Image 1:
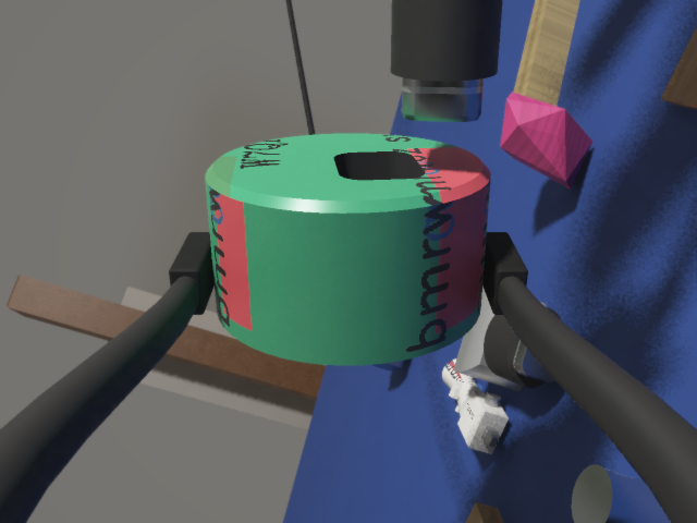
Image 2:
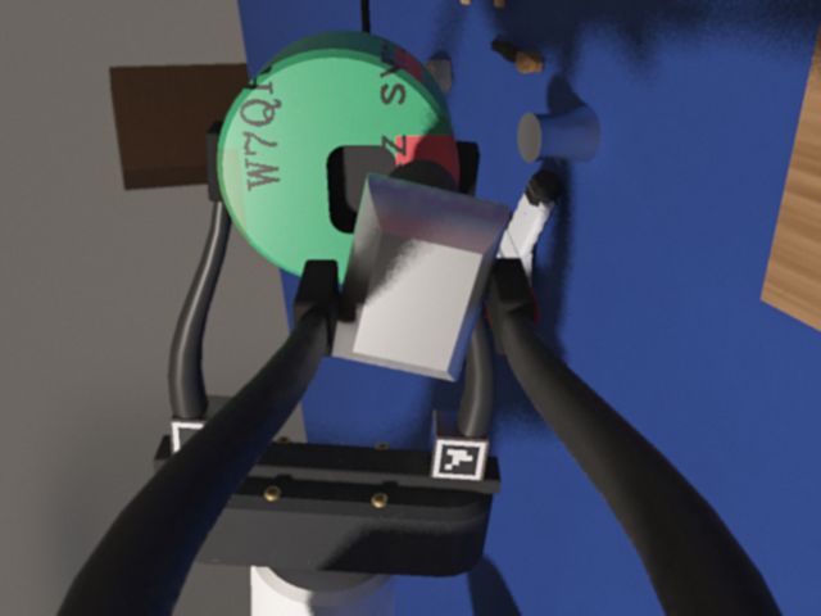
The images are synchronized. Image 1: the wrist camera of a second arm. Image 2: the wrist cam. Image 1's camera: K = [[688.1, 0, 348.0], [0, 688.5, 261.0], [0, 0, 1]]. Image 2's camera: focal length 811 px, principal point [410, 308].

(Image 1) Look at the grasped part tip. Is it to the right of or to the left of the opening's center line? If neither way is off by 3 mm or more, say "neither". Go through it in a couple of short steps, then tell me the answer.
Leading end at [441, 112], opening at [377, 164]
Gap along the axis ≈ 10.4 mm
Pushed straight in, it lands at [439, 164]
Its miss has a component of 61.7 px to the right
Scale that way ≈ 4.97 px/mm
Offset = 61.7 / 4.97 = 12.4 mm
Final answer: Right

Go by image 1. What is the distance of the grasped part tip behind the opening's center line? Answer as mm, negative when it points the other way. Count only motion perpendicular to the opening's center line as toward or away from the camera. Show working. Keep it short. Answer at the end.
Image 1: leading end at [441, 112], opening at [377, 164]
Image 2: leading end at [414, 208], opening at [362, 190]
Let g be the gap along the axis, d the offset away from image 1's camera, and s the offset to the right in image 1
s ≈ 12.4 mm
In image 1 it looks 10.3 mm out along the axis: 0.97 g + 0.25 d - 0.01 s = 10.3
In image 2 it looks 2.0 mm out along the axis: 0.32 g - 0.95 d - 0.01 s = 2.0
Solving: g = 10.4 mm, d = 1.3 mm
Final answer: 1.3

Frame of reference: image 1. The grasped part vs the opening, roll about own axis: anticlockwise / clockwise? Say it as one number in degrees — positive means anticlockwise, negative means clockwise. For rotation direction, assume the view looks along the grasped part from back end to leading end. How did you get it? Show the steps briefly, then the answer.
Across its leading end, its midline runs from [405, 111] to [478, 112]
Matched to the opening, that would run from [406, 112] to [476, 111]
So it's rolled about 14° clockwise
Final answer: -14

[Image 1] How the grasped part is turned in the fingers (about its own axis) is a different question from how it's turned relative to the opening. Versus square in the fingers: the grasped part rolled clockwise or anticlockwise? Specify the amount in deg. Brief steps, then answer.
Across its leading end, its midline runs from [405, 111] to [478, 112]
Square in the fingers, that would run from [406, 112] to [476, 111]
So it's rolled about 14° clockwise
Final answer: 14° clockwise

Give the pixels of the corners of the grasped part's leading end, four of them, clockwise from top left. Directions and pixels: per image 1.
[409, 103], [477, 104], [479, 122], [401, 120]

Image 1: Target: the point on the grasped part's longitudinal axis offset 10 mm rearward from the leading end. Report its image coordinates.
[444, 59]

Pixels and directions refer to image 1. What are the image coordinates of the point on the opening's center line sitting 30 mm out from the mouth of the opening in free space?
[379, 6]

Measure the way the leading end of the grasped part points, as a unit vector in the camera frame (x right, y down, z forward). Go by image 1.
[0.01, 0.92, 0.38]

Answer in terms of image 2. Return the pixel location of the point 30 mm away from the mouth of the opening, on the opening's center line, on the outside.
[354, 236]

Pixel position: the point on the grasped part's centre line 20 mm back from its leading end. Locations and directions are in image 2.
[414, 241]

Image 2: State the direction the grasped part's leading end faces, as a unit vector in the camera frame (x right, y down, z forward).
[0.00, -0.45, 0.89]

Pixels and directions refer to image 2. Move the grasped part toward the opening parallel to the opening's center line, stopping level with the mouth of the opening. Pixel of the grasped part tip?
[414, 193]
